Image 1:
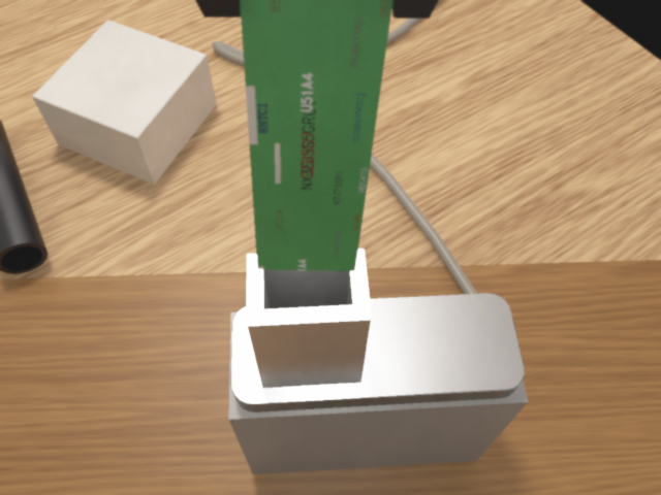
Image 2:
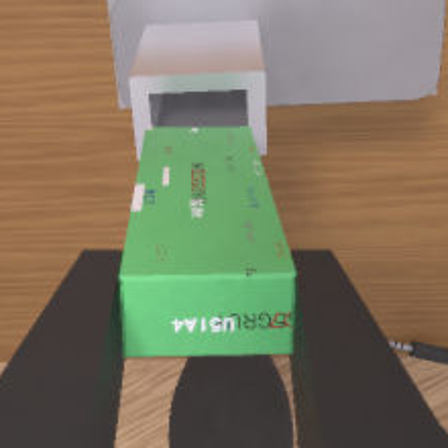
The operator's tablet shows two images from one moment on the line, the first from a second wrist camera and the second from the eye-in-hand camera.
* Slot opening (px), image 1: (307, 285)
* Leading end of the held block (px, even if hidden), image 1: (306, 251)
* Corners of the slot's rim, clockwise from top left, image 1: (263, 267), (349, 263), (353, 305), (263, 309)
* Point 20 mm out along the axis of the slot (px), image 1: (305, 247)
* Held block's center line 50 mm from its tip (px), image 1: (312, 82)
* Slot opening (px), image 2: (199, 117)
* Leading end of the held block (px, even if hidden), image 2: (198, 153)
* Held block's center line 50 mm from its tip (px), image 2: (203, 237)
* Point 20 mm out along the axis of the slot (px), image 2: (197, 148)
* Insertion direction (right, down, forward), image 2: [0.01, -0.48, 0.88]
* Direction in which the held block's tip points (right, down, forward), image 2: [-0.04, -0.37, 0.93]
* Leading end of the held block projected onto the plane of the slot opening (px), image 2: (200, 121)
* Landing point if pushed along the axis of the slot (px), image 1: (308, 289)
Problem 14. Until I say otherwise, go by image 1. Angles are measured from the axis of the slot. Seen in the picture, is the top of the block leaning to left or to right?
right
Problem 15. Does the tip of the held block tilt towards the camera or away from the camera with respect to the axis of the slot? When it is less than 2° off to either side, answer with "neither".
Towards
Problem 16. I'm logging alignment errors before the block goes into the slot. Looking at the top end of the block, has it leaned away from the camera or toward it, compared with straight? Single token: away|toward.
away
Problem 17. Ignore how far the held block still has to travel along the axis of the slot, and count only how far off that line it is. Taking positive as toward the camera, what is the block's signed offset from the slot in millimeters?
+1.1 mm
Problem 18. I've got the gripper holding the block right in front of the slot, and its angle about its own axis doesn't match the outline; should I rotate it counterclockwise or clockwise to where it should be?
Rotate it 3° counterclockwise.
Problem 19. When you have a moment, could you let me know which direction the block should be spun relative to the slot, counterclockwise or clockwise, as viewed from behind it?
Counterclockwise
